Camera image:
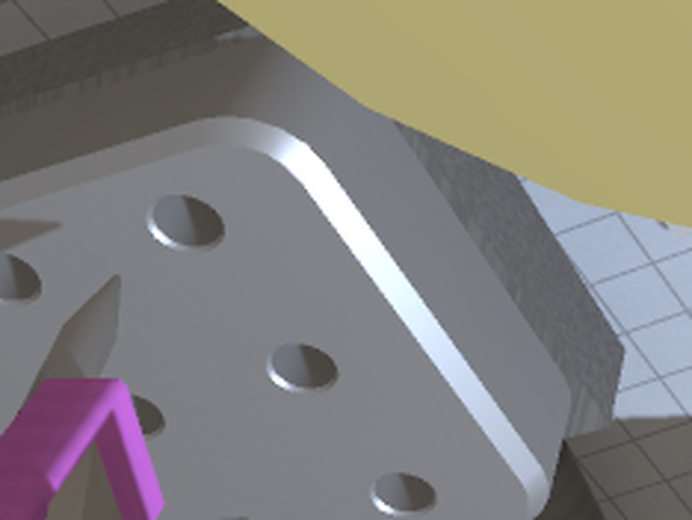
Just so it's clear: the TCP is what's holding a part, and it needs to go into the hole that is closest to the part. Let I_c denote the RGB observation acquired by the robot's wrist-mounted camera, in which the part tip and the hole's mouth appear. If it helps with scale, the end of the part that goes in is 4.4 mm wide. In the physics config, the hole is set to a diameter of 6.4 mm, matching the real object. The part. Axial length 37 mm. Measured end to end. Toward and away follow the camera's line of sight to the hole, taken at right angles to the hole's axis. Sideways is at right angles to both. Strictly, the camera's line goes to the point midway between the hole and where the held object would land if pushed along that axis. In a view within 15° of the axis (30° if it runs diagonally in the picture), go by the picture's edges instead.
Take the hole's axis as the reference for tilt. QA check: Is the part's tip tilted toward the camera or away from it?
The tip is tilted 3° toward the camera.
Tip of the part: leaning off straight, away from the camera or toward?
Toward
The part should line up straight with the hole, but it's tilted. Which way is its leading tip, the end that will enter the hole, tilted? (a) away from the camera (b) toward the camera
b
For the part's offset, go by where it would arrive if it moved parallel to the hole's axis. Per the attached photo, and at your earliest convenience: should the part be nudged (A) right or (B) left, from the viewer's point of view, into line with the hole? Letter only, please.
A
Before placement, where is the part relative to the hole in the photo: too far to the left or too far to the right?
It's too far to the left.
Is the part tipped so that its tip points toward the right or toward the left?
Its tip points toward the left.
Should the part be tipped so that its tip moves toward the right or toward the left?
Its tip should move toward the right.
